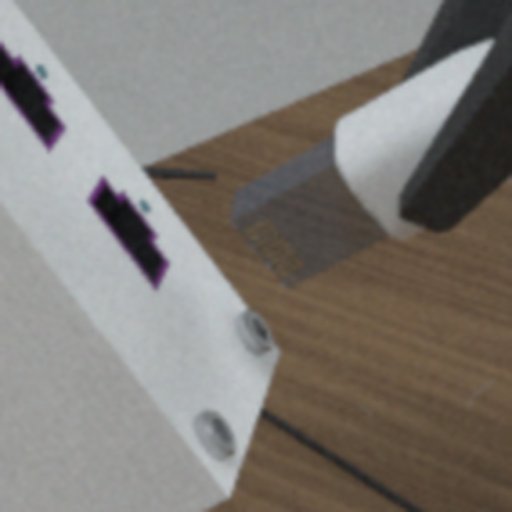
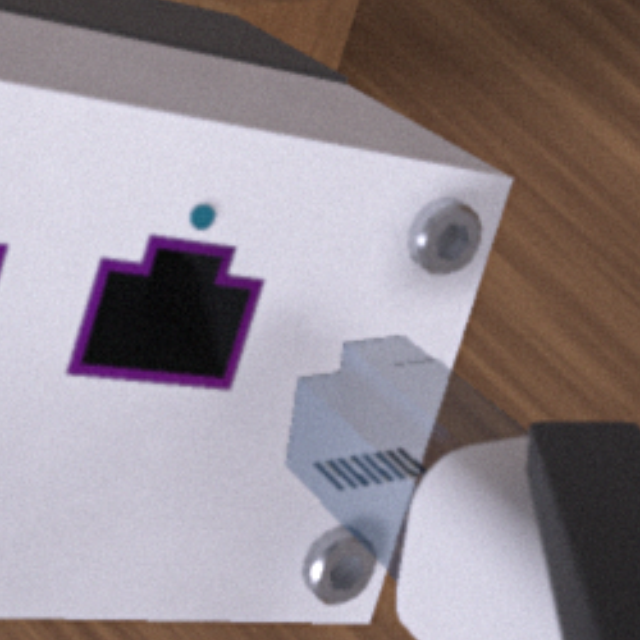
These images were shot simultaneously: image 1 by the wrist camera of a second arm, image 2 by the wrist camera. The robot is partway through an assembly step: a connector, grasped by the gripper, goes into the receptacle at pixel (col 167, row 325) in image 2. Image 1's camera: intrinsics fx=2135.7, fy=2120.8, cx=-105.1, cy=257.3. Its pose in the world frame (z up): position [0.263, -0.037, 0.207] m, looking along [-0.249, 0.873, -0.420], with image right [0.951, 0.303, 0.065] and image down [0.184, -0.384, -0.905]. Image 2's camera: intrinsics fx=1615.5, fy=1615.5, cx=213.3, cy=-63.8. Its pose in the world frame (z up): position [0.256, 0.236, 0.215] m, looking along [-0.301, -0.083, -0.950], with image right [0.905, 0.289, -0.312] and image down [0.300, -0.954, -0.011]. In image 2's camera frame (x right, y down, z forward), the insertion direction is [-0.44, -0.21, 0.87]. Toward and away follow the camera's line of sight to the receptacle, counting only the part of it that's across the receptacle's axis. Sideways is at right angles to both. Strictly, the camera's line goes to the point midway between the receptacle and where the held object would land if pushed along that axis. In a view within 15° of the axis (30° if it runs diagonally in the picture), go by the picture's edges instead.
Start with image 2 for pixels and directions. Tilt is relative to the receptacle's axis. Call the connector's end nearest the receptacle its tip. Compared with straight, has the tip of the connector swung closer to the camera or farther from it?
closer
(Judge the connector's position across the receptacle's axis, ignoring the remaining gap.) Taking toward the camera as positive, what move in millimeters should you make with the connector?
8.0 mm
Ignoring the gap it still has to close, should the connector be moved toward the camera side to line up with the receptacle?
Yes
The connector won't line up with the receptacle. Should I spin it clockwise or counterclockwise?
Spin it 12° clockwise.
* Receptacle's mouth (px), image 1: (129, 232)
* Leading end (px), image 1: (259, 241)
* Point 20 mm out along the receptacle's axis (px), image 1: (263, 147)
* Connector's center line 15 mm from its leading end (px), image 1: (367, 182)
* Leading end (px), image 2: (360, 409)
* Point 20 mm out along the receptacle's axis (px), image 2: (298, 458)
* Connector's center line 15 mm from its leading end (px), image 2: (491, 527)
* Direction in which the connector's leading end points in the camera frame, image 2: [-0.46, -0.24, 0.86]
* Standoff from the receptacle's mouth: 12.5 mm
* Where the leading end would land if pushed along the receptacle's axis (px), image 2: (276, 333)
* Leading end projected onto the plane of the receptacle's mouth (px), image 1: (176, 292)
